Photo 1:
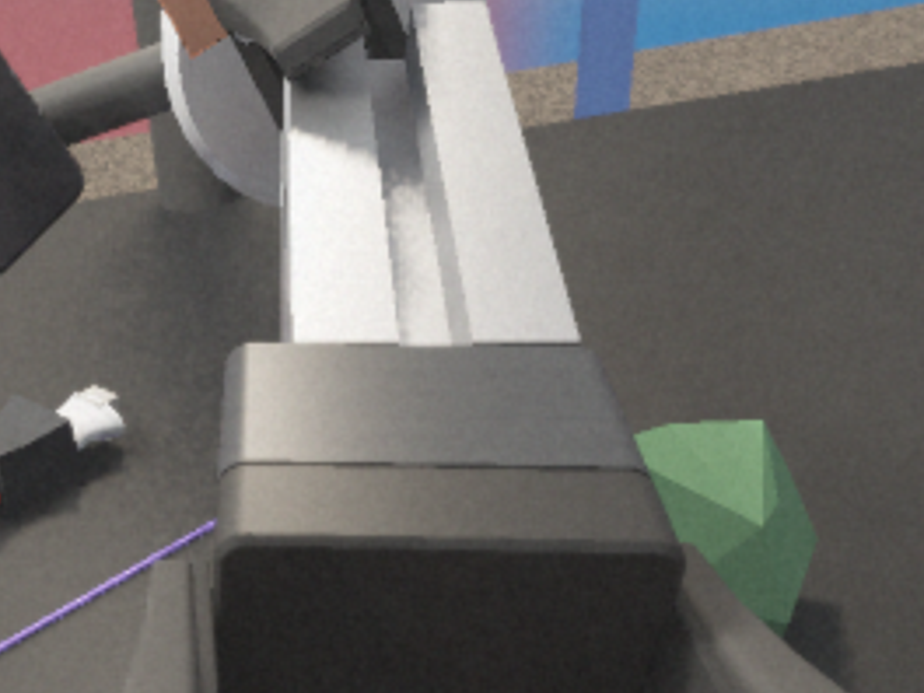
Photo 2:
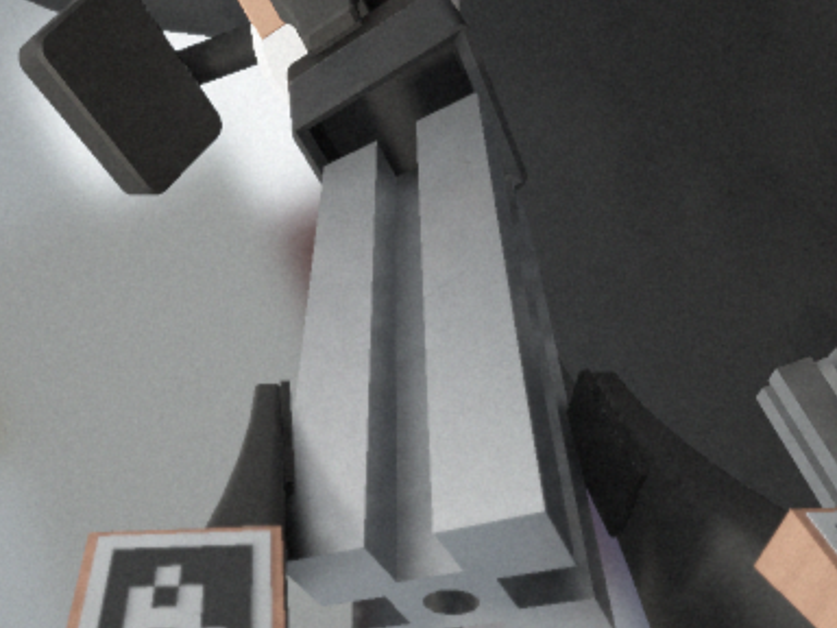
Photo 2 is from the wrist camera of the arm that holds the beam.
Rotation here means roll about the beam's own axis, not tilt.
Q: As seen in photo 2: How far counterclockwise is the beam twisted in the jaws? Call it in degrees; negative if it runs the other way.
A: 30

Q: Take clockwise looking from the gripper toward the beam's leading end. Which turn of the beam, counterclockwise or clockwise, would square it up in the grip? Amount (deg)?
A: Clockwise, 30 degrees

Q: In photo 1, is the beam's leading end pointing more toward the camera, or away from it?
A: Toward
